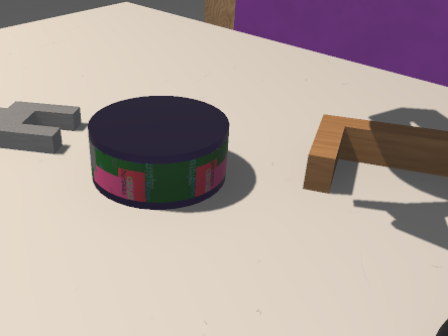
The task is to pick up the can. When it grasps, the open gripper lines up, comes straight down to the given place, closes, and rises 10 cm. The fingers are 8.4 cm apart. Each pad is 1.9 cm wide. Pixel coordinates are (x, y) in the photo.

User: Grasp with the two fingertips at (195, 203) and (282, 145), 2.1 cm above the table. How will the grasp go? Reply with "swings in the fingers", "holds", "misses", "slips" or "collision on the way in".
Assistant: misses
